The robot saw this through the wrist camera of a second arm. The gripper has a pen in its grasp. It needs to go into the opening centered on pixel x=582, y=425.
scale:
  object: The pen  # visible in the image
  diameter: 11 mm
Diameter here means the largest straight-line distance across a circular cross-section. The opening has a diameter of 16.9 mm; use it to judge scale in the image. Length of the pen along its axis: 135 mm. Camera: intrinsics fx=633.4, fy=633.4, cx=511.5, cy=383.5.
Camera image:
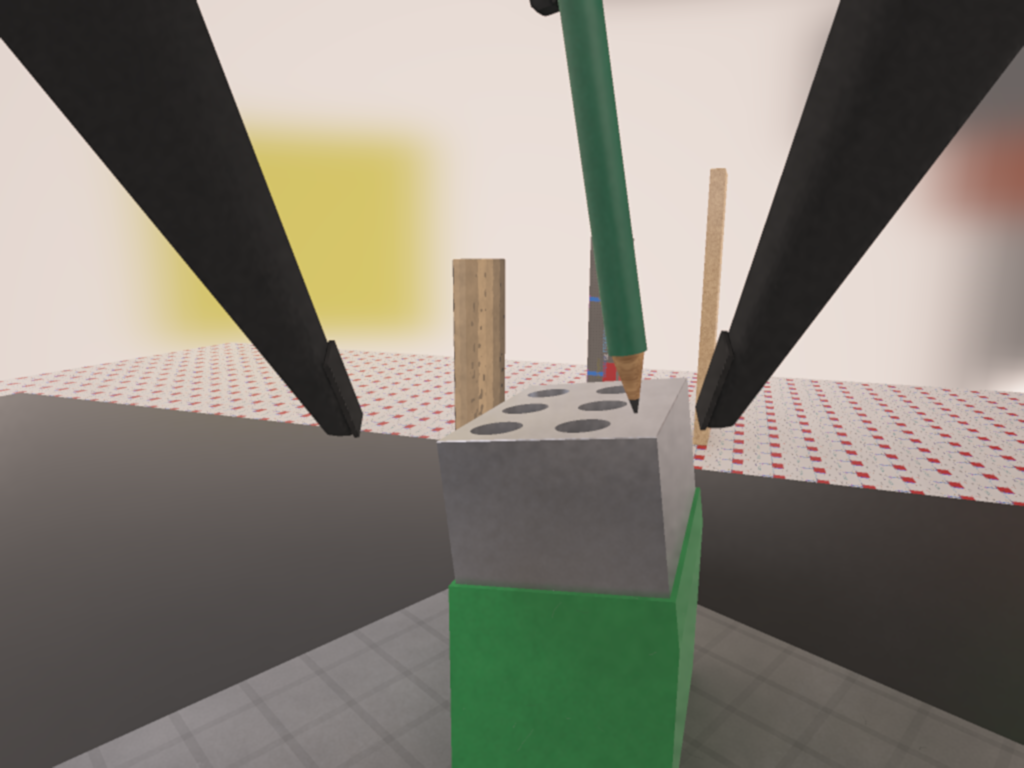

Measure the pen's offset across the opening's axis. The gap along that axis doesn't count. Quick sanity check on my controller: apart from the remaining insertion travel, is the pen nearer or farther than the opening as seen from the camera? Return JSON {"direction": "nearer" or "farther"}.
{"direction": "nearer"}

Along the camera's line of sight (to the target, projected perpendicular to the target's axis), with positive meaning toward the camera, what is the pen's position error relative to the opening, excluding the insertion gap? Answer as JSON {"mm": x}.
{"mm": 7.4}

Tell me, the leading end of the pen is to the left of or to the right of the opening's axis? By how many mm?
15.8 mm right

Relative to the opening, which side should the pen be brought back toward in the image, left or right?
Left

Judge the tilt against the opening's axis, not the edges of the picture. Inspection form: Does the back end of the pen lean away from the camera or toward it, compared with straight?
The back end leans 3° toward the camera.

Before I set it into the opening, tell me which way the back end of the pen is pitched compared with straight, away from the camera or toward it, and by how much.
Toward the camera by 3°

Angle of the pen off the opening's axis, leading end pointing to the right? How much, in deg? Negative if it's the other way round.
3

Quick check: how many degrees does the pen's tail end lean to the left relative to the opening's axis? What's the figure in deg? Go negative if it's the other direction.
3
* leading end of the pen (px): (635, 413)
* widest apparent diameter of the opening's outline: 56 px
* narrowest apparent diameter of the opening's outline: 13 px
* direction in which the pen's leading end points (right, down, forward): [0.17, 0.97, 0.20]
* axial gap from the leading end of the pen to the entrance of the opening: 4.2 mm
